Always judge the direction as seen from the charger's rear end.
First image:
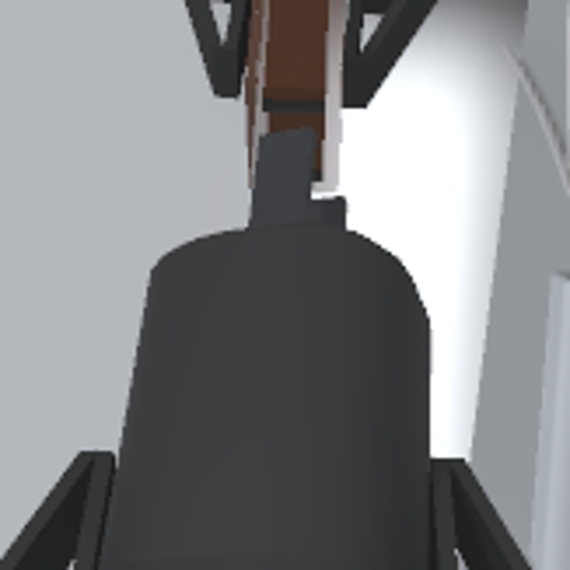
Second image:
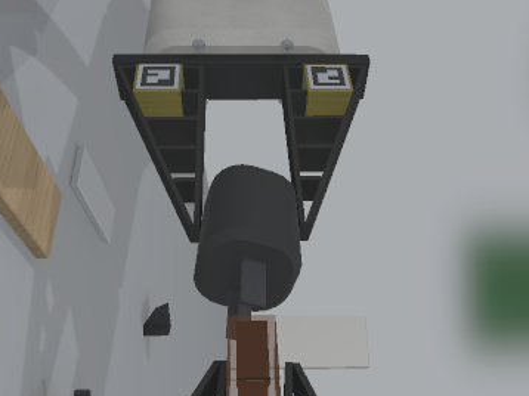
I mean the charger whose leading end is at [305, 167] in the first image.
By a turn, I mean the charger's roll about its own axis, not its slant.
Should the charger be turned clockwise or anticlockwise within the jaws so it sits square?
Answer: clockwise
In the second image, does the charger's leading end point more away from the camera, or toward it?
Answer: toward
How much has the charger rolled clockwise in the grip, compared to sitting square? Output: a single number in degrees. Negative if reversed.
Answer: -17.8
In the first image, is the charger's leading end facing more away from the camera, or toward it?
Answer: away
